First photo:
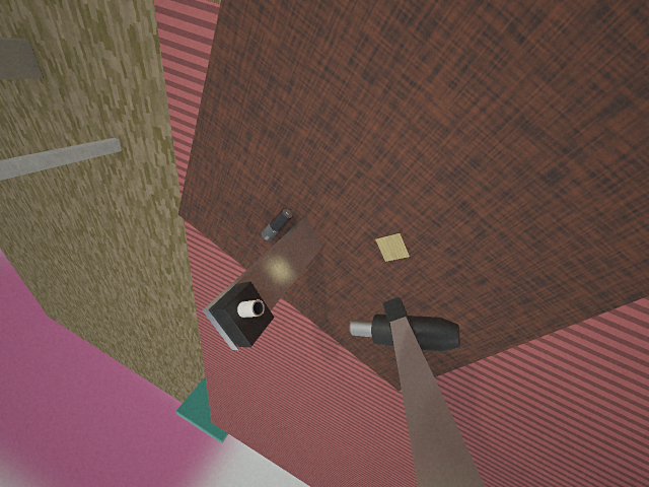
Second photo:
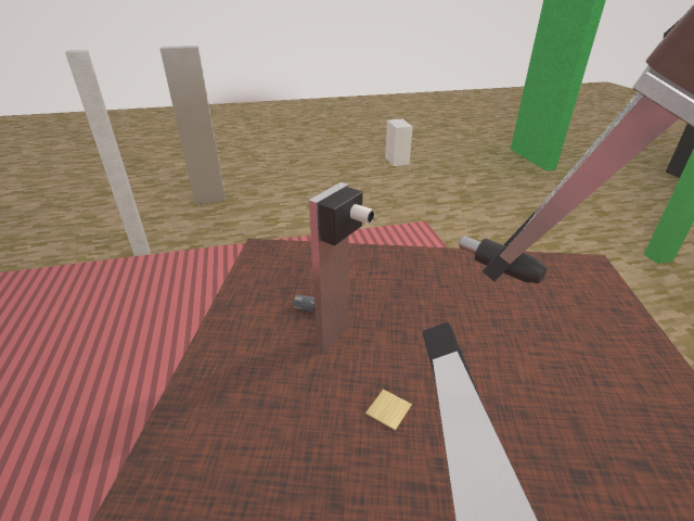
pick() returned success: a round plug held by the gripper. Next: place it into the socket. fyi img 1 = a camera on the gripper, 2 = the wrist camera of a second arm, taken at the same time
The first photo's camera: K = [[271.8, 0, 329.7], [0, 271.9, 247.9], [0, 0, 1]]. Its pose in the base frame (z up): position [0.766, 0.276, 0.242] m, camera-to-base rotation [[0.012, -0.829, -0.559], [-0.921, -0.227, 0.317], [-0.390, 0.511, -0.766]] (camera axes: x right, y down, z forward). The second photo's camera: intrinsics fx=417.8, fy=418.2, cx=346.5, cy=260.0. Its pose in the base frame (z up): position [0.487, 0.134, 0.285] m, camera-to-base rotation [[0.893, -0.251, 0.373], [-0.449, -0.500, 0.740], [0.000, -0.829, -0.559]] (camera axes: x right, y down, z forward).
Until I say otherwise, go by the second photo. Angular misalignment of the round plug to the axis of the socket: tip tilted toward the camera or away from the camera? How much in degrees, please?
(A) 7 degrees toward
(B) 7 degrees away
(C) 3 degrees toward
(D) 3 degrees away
B

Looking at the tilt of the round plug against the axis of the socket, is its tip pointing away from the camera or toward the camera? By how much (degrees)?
Away, 7 degrees

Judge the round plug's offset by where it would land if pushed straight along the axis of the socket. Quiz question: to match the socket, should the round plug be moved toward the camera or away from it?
Away from it

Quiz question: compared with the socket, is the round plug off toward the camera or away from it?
Toward it

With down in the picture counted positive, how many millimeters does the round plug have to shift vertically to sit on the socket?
3.0 mm

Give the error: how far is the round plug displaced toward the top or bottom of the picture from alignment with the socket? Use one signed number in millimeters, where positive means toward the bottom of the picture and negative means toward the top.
-3.0 mm

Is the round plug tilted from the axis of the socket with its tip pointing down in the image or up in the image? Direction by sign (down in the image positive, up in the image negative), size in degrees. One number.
-4

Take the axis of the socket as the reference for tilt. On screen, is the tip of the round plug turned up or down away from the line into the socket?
up
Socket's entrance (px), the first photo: (258, 308)
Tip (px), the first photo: (351, 326)
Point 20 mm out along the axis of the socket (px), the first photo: (278, 306)
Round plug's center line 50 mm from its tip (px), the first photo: (454, 335)
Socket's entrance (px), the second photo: (370, 216)
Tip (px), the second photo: (461, 241)
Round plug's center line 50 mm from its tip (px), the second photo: (539, 274)
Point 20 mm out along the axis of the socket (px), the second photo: (394, 224)
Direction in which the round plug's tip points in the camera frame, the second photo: [-0.72, -0.39, 0.57]
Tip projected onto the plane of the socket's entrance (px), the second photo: (363, 210)
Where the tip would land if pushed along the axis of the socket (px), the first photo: (257, 330)
